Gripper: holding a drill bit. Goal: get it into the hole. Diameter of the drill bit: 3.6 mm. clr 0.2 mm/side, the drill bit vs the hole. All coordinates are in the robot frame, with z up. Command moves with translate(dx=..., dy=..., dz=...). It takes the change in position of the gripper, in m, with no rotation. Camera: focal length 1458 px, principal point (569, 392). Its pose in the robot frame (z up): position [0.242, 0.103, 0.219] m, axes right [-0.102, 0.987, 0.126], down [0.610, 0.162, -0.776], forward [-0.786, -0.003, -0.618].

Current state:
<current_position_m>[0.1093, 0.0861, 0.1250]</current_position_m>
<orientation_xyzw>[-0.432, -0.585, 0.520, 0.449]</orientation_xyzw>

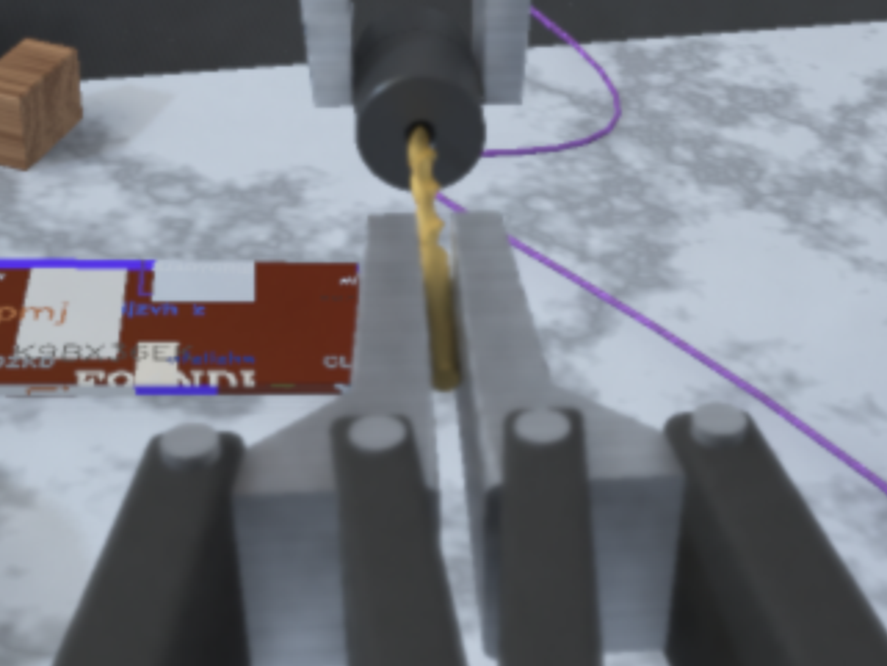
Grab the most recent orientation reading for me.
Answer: [-0.432, -0.585, 0.520, 0.449]
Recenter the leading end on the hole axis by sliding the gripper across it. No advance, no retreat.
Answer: translate(dx=0.0000, dy=0.0000, dz=0.0000)
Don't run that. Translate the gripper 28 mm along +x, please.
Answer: translate(dx=0.0280, dy=0.0000, dz=0.0000)
